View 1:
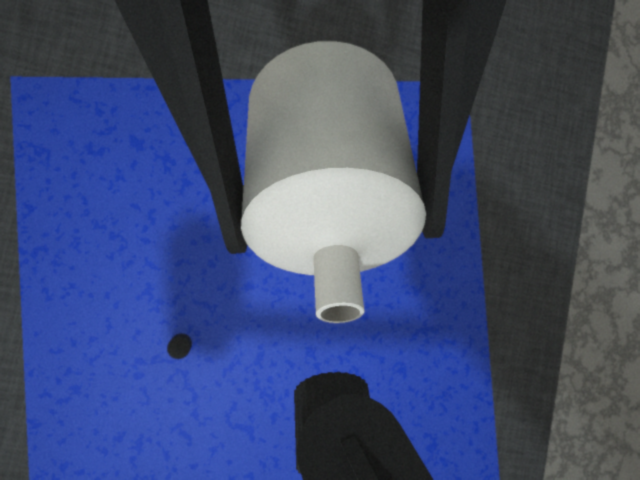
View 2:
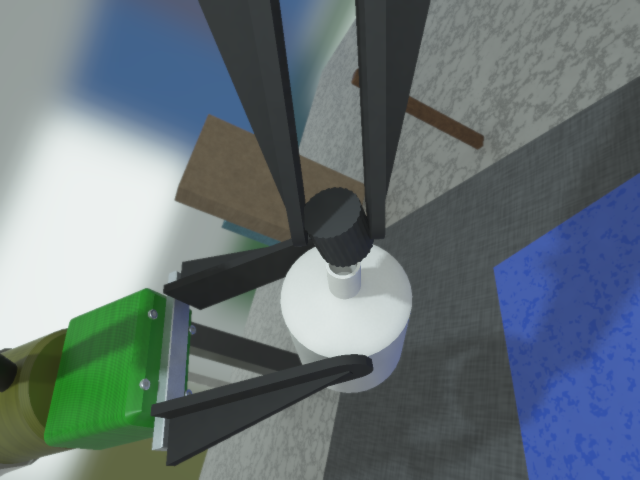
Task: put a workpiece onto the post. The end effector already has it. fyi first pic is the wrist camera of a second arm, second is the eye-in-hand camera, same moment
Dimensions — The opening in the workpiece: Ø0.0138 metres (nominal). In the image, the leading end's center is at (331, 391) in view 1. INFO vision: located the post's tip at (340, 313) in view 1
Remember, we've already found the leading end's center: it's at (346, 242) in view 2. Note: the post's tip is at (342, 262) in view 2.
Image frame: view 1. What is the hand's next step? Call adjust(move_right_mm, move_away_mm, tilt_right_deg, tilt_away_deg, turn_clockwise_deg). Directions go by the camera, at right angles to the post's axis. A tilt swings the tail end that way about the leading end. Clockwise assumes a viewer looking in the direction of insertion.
adjust(3.6, -1.4, -2, 13, 0)
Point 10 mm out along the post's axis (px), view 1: (343, 351)
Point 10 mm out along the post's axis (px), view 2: (341, 248)
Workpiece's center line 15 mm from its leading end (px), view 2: (332, 215)
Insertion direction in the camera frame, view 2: [0.08, 0.54, 0.84]
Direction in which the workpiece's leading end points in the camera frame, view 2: [0.32, 0.52, 0.79]
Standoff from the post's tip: 19.1 mm
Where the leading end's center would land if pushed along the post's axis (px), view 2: (348, 271)
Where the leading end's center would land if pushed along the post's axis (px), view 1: (326, 316)
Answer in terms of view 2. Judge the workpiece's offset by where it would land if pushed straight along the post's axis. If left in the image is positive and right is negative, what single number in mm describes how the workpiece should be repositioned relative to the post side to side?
+1.6 mm
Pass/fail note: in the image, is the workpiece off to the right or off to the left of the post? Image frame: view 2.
Off to the right
